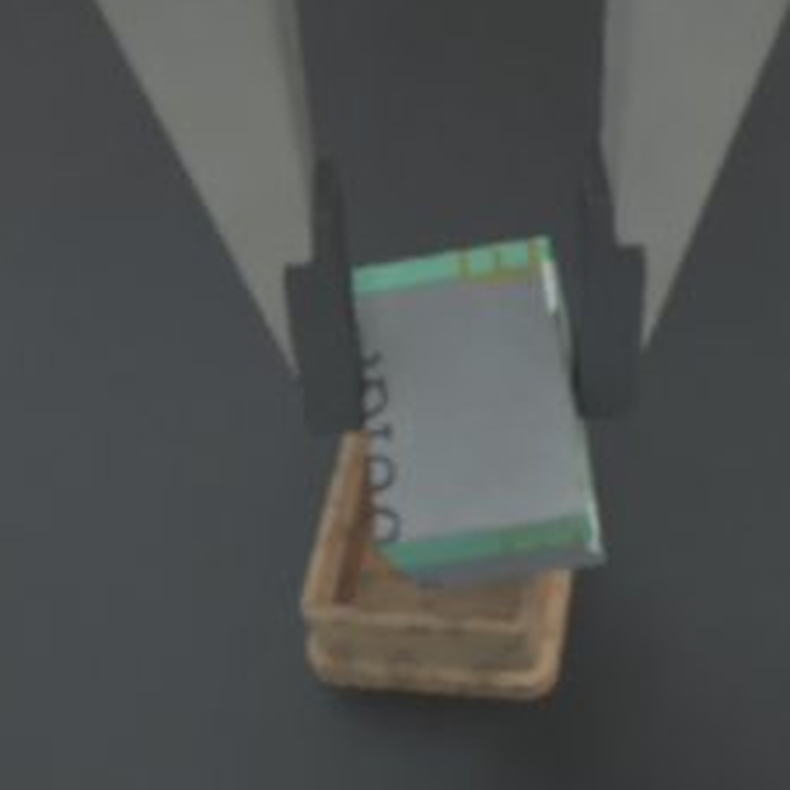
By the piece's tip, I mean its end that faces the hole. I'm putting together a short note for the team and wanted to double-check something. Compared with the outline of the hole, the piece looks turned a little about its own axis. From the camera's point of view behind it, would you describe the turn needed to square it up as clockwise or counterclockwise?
Clockwise

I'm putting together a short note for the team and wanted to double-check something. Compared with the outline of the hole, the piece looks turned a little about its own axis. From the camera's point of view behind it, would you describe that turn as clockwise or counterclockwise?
Counterclockwise

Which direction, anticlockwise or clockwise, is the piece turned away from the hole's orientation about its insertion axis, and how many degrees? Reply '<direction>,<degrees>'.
anticlockwise,12

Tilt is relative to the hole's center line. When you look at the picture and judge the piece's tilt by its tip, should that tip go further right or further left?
The tip should go further left.

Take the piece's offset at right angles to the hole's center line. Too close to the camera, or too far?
Too close.

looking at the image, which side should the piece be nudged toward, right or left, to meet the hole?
left

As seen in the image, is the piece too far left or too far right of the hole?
Too far right

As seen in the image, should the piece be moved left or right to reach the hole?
Left

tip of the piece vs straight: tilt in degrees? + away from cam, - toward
+19°
